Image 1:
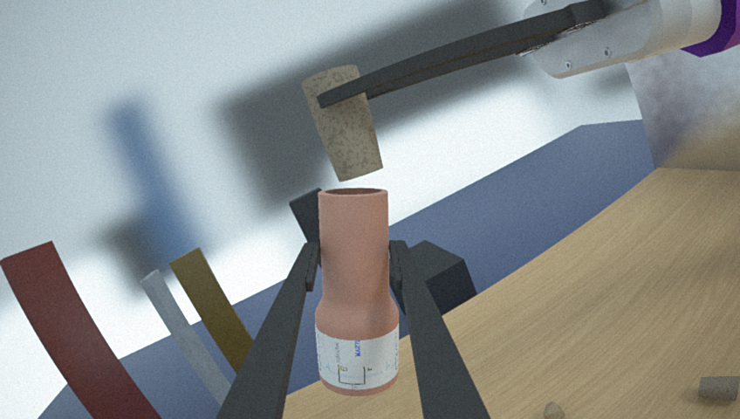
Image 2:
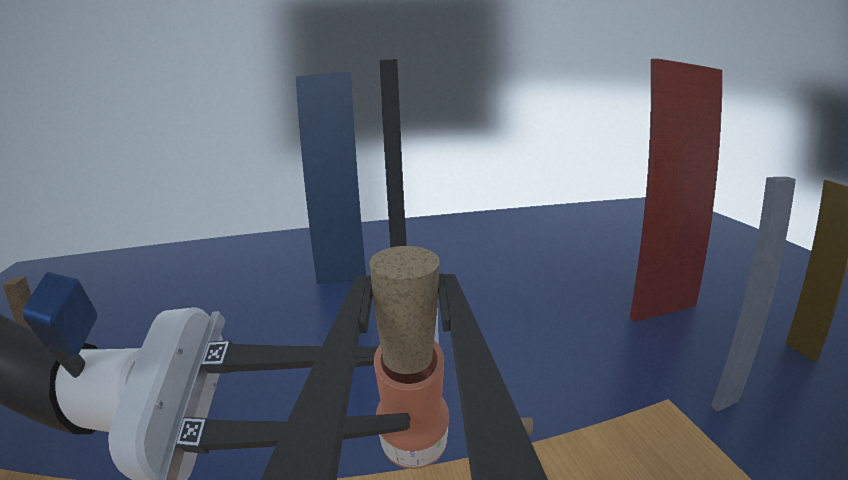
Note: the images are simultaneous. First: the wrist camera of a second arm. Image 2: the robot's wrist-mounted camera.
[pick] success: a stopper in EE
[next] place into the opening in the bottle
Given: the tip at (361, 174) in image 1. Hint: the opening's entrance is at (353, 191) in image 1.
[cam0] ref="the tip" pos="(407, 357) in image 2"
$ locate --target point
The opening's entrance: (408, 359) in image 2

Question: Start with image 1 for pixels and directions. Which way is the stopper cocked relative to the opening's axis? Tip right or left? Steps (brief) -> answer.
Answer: Tip at (361, 174)
30 mm back along its center line: (339, 106)
If it were straight, that would be at (360, 102)
The difference has a component of 20.9 px left
At about 2.43 px/mm, that's 20.9 / 2.43 = 8.6 mm
Its rear end leans asin(8.6 / 30) = 17° that way, so its tip points right
Answer: Right
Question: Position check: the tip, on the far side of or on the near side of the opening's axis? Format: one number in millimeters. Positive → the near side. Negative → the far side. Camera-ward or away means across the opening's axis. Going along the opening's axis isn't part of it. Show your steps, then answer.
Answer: Image 1: tip at (361, 174), opening at (353, 191)
Image 2: tip at (407, 357), opening at (408, 359)
Let g be the gap along the axis, d the offset away from image 1's camera, and s the offset to the right in image 1
s ≈ 3.5 mm
In image 1 it looks 6.7 mm out along the axis: 0.99 g + 0.11 d = 6.7
In image 2 it looks -0.5 mm across the axis (right is positive): 1.0 d - 0.06 s = -0.5
Solving: g = 6.8 mm, d = -0.3 mm
Answer: 0.3
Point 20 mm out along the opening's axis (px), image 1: (352, 143)
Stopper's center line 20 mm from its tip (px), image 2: (406, 317)
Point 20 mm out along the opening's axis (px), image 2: (407, 331)
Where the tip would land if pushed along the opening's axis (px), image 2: (408, 366)
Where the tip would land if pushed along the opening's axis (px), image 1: (361, 190)
